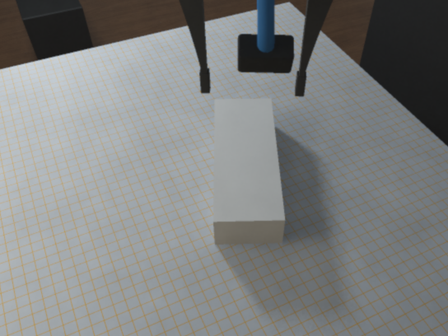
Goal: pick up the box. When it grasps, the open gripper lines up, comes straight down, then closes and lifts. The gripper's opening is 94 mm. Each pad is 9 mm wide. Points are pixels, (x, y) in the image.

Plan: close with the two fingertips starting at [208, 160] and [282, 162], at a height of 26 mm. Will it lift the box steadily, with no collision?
Yes
